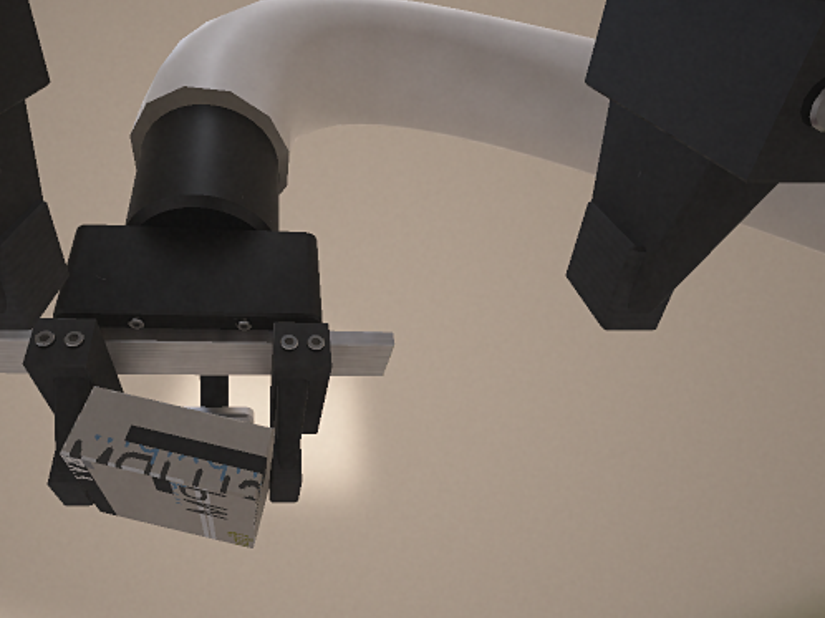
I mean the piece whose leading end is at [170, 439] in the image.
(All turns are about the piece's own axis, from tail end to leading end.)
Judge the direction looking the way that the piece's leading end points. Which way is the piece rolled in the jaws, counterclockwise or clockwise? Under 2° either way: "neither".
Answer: Counterclockwise

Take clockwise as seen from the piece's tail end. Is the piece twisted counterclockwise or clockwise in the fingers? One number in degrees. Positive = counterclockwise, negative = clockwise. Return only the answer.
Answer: 14

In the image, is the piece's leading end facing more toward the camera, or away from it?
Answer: Toward

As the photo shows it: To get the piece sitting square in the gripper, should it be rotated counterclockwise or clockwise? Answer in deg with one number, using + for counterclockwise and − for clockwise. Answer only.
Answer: 14
